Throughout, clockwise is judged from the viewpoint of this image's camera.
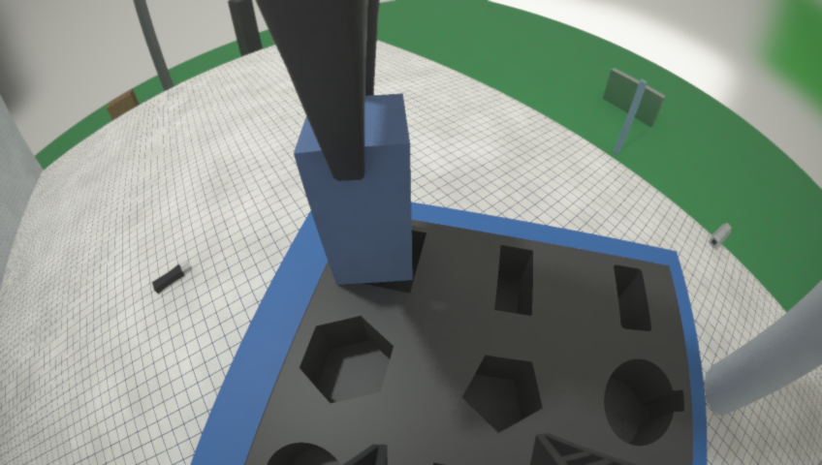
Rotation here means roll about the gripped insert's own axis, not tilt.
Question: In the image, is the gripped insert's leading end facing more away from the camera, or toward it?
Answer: away

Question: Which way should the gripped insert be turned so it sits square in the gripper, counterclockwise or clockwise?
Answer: clockwise
